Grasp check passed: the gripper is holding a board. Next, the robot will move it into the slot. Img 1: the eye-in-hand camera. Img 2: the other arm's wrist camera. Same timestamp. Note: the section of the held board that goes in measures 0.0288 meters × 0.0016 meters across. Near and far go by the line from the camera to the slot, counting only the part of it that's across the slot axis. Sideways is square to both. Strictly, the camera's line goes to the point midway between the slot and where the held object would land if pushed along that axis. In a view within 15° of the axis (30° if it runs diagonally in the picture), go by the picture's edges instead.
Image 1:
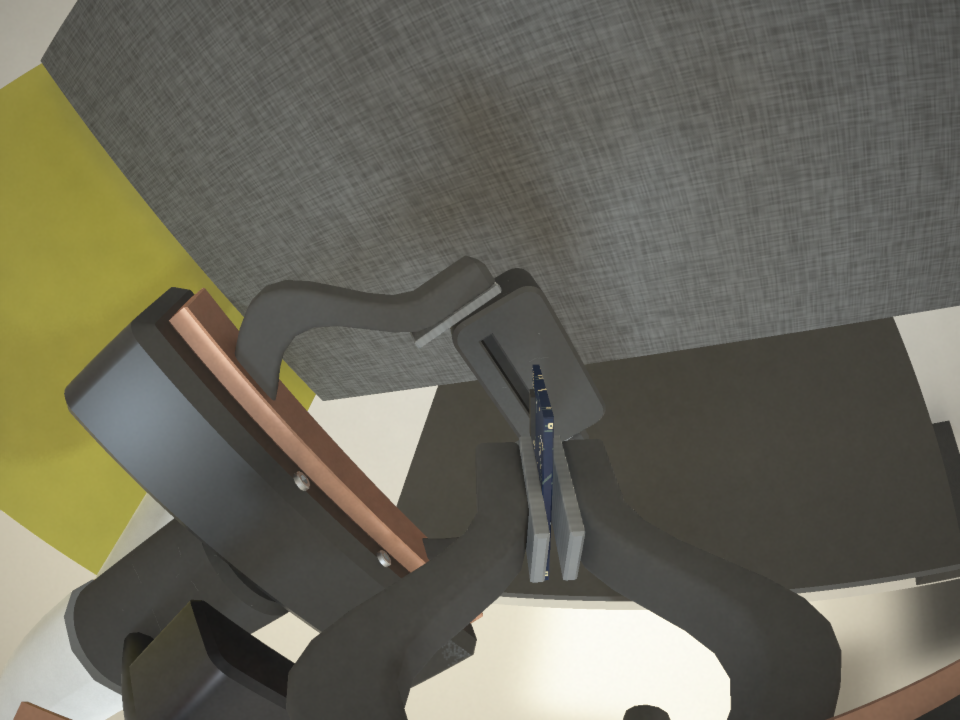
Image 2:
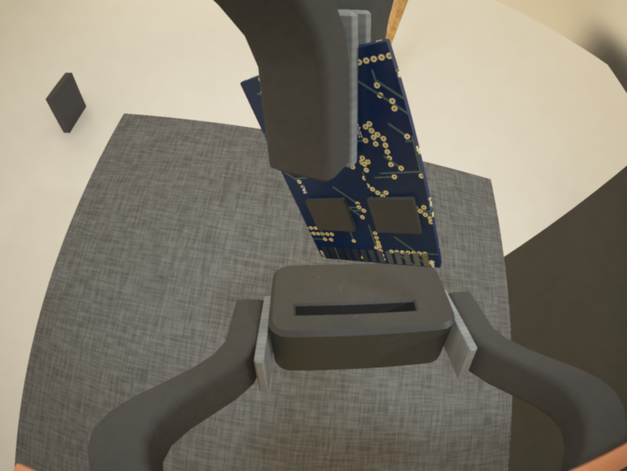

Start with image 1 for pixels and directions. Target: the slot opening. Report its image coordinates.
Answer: (515, 383)
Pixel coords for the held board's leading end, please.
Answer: (535, 424)
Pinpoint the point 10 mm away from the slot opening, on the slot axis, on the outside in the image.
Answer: (523, 403)
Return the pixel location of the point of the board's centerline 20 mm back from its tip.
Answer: (539, 452)
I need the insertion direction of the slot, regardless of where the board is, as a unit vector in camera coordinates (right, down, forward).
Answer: [-0.12, -0.45, 0.89]
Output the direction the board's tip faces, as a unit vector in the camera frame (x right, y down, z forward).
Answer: [0.06, -0.17, 0.98]
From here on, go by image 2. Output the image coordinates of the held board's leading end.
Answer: (378, 260)
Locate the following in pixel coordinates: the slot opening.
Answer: (356, 307)
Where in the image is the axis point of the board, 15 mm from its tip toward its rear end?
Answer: (359, 206)
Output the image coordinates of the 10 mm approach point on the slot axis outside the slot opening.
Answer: (360, 278)
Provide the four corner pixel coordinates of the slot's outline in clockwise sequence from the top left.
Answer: (295, 304), (414, 300), (416, 309), (295, 314)
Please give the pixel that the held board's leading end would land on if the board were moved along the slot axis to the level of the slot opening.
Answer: (371, 306)
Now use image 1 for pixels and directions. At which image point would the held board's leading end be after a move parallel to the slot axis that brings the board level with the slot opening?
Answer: (523, 392)
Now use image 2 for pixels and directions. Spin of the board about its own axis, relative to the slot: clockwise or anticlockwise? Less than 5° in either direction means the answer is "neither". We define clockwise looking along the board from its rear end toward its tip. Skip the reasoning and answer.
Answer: Clockwise
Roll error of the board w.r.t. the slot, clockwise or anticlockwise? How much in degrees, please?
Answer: 30° clockwise
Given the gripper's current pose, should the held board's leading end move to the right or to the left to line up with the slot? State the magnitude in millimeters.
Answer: 3.6 mm left
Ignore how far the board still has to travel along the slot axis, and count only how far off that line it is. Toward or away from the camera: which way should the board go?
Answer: Toward the camera
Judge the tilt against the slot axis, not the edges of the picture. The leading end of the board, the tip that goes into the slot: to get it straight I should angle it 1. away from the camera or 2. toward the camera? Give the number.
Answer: 2
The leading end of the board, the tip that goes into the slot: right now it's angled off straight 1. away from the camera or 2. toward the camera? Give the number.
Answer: 1
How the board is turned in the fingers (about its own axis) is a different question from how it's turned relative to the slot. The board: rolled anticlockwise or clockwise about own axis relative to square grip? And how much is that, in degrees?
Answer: 0°
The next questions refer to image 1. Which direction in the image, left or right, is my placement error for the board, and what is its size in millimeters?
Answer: Right, 1.0 mm
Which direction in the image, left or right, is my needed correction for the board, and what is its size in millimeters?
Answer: Left, 1.0 mm
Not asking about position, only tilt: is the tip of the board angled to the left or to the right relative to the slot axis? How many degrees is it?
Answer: 4° right
